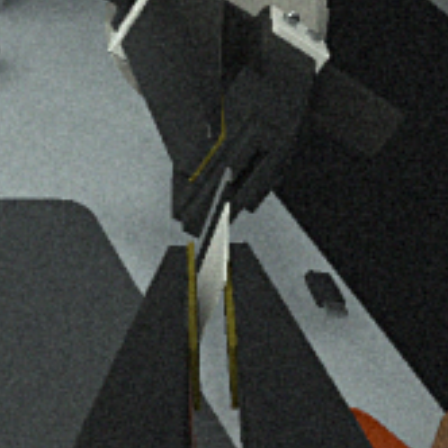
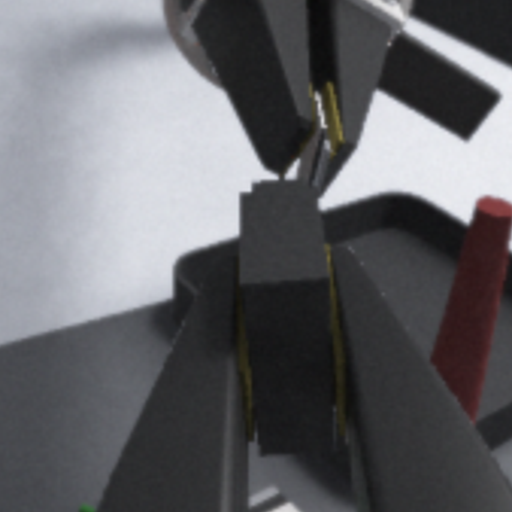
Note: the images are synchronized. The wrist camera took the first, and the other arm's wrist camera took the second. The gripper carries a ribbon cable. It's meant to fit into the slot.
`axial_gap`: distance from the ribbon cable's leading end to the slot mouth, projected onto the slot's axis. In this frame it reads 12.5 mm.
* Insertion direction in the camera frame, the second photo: [0.07, 0.61, -0.79]
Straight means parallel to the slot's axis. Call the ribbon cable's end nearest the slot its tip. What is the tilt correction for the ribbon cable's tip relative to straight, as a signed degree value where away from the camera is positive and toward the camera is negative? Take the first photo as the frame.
+5.1°
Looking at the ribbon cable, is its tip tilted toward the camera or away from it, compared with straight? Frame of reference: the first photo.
toward
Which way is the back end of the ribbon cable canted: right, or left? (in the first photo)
It's canted left.
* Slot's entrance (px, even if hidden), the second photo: (283, 254)
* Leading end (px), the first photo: (212, 210)
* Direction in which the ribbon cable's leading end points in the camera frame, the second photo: [0.06, 0.52, -0.85]
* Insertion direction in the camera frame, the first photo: [-0.06, -0.60, 0.80]
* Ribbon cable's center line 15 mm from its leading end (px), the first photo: (209, 266)
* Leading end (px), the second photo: (314, 204)
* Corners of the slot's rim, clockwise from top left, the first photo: (259, 149), (268, 154), (209, 230), (200, 226)
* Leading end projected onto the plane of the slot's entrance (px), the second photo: (320, 248)
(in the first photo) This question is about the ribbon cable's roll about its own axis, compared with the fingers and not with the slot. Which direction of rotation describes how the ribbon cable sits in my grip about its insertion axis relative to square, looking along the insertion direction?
Clockwise
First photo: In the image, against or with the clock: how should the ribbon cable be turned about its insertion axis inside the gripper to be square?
against the clock
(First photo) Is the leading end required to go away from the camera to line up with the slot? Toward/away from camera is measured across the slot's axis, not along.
Yes
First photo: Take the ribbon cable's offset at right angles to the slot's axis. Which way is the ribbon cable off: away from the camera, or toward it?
toward
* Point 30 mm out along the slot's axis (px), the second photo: (276, 158)
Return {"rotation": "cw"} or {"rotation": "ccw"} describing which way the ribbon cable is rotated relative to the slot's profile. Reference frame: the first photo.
{"rotation": "ccw"}
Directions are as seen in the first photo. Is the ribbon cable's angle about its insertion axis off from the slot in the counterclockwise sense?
Yes.
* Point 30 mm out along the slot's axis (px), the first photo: (243, 285)
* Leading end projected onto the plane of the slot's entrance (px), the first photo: (210, 175)
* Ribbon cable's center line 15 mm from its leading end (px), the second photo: (309, 168)
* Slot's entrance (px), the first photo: (233, 191)
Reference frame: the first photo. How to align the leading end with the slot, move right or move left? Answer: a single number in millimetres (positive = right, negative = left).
+4.0
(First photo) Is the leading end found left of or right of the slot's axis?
Left
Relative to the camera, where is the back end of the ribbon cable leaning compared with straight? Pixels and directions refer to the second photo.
Away from the camera
